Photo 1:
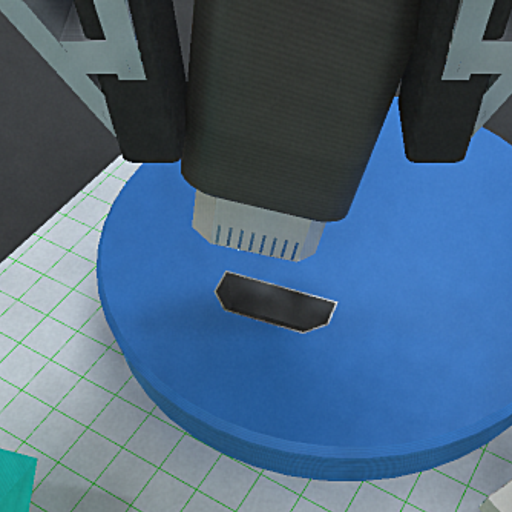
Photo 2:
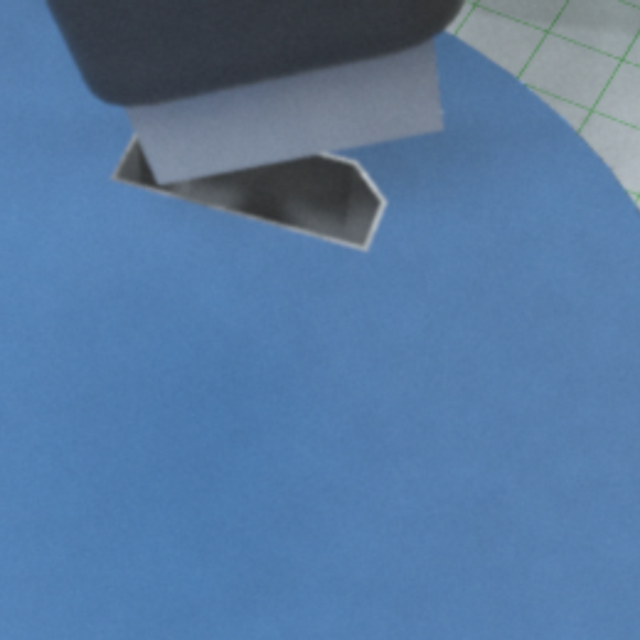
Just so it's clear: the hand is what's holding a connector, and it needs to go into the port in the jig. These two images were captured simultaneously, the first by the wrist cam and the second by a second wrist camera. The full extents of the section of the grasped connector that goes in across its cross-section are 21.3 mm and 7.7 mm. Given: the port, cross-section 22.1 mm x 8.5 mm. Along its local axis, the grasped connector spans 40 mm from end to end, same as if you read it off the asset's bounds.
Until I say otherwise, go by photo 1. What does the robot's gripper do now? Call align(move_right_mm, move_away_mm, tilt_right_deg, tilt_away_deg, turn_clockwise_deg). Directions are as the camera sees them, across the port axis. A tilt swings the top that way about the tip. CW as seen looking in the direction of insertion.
align(2.3, -5.0, -15, -3, 20)
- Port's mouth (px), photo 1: [272, 303]
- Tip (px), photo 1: [255, 238]
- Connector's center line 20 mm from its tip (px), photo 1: [283, 118]
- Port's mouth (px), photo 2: [254, 176]
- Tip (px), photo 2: [295, 119]
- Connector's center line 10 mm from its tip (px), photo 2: [267, 14]
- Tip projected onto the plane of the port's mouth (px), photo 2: [286, 219]
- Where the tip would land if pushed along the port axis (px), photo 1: [258, 283]

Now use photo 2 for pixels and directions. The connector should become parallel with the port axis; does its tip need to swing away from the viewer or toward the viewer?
Toward

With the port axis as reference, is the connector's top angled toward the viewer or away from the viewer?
Toward
